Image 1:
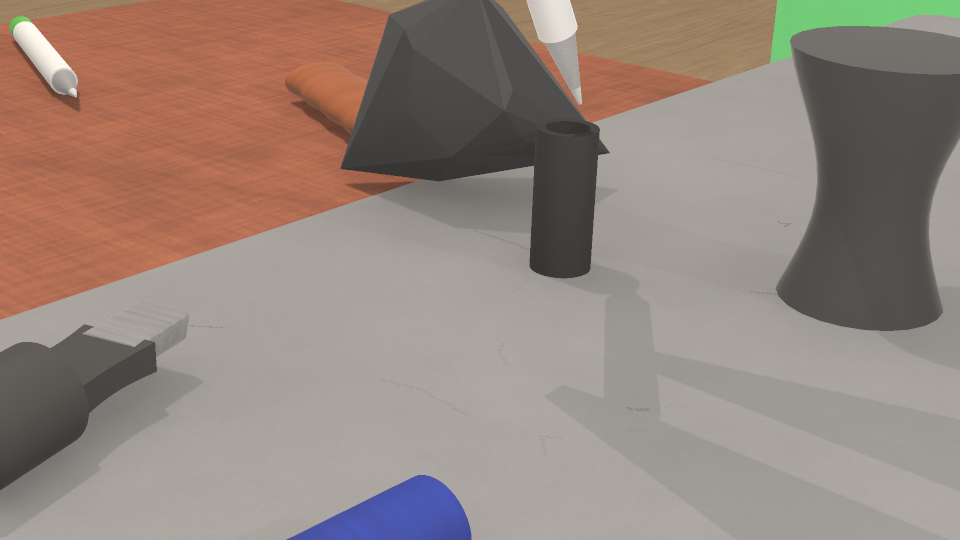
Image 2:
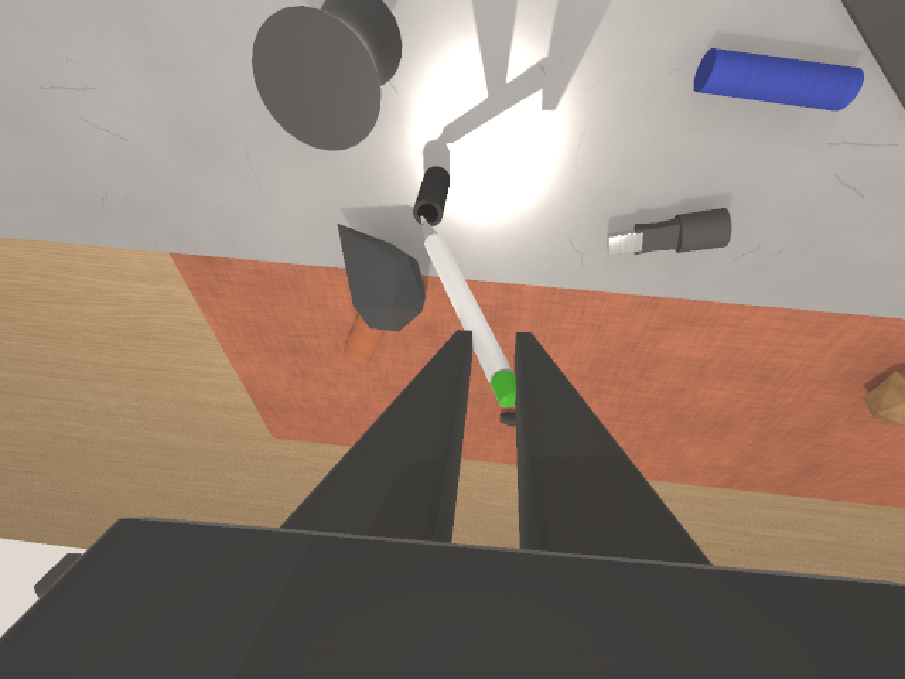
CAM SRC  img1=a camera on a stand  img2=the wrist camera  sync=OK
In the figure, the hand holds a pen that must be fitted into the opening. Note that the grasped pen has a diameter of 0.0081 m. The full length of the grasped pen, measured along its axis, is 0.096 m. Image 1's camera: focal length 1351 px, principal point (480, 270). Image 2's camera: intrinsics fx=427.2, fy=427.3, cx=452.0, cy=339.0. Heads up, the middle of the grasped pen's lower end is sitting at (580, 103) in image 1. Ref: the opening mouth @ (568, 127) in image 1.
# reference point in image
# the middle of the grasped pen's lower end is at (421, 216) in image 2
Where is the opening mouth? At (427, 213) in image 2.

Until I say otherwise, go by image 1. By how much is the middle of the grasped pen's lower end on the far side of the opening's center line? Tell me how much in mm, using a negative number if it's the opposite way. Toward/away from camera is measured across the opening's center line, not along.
+1
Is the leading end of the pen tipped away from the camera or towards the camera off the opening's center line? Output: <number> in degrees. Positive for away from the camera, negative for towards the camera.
+19.1
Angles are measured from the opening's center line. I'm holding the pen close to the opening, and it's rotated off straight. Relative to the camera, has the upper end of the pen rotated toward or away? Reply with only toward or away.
toward
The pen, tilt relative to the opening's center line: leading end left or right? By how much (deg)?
right, 17.5 degrees
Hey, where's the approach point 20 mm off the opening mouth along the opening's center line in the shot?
(573, 32)
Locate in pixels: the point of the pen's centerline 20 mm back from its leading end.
(554, 21)
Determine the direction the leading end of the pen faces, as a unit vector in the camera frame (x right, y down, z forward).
[0.30, 0.73, 0.61]
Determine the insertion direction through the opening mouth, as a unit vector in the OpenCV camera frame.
[-0.03, 0.92, 0.38]
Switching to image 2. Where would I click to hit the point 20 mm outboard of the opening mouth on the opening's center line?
(420, 240)
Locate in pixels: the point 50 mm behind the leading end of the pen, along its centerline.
(461, 297)
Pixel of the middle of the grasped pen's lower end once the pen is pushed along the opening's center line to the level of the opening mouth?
(423, 210)
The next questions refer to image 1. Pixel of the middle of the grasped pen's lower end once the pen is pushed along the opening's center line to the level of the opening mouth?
(578, 126)
